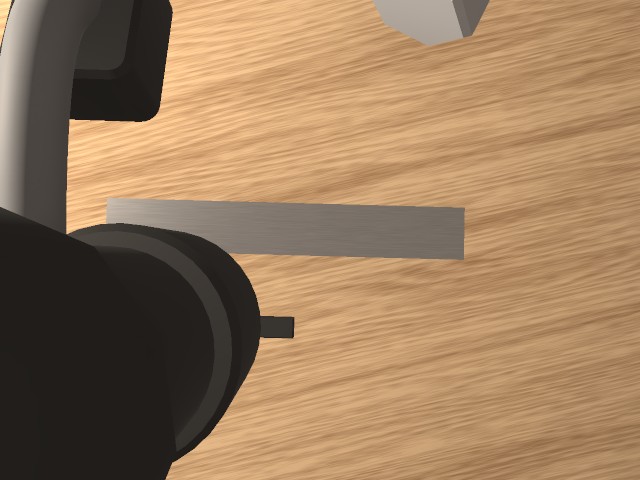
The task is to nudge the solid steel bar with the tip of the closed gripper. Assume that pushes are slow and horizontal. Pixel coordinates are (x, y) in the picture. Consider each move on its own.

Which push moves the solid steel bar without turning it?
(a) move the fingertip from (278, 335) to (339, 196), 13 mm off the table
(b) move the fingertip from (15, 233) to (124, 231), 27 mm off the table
(b)

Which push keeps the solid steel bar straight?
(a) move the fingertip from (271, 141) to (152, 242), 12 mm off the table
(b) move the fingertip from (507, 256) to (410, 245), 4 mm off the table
(b)

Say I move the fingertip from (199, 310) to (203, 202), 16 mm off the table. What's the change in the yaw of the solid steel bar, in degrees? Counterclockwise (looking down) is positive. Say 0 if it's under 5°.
-21

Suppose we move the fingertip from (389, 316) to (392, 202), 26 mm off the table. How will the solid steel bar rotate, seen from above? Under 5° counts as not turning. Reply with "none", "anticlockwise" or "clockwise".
anticlockwise

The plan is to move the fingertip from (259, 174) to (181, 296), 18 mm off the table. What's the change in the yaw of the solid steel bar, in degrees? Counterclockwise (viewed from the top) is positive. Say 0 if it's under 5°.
30

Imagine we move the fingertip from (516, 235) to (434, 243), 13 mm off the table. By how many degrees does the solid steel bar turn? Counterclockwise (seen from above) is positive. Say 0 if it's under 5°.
0

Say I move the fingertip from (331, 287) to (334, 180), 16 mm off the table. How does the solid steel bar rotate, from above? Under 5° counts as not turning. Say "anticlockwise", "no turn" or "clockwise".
anticlockwise

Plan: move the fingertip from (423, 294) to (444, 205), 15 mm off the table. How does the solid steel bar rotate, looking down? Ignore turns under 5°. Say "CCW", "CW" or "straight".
CCW

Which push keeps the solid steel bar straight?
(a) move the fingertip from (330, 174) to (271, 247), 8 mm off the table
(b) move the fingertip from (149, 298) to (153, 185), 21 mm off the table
(a)
